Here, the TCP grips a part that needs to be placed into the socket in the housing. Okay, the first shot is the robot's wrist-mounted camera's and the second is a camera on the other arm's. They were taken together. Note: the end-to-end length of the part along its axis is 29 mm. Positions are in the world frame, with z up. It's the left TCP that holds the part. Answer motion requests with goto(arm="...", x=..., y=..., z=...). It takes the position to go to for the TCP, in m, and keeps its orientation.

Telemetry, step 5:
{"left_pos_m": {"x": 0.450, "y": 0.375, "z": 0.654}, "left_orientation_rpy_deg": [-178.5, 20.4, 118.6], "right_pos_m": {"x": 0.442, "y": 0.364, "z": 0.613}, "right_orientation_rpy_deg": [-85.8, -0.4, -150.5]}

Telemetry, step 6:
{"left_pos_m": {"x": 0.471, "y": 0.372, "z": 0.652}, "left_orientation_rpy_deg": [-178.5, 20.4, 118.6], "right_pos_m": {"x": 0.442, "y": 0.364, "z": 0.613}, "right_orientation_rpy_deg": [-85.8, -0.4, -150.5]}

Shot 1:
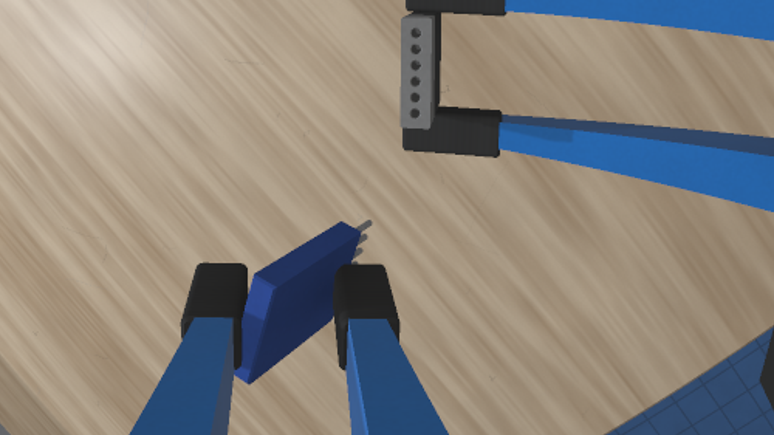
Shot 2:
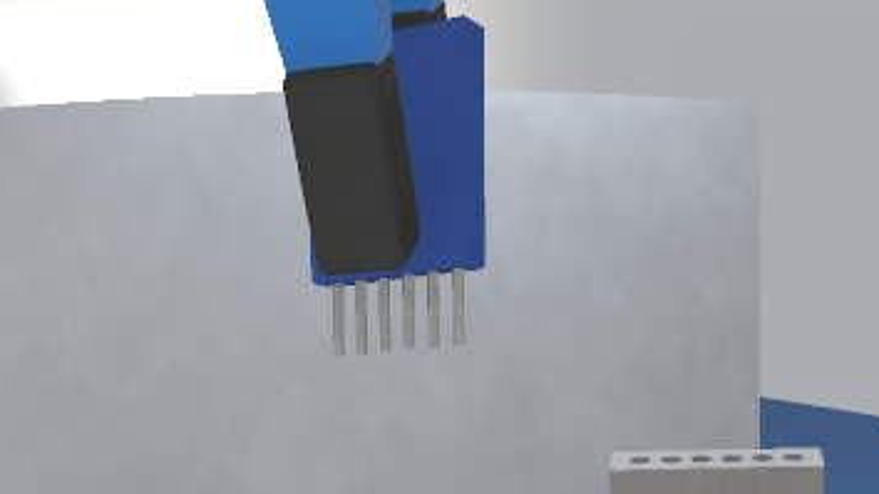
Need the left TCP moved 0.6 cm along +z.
goto(arm="left", x=0.471, y=0.372, z=0.658)

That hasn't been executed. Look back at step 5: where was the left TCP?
{"x": 0.450, "y": 0.375, "z": 0.654}
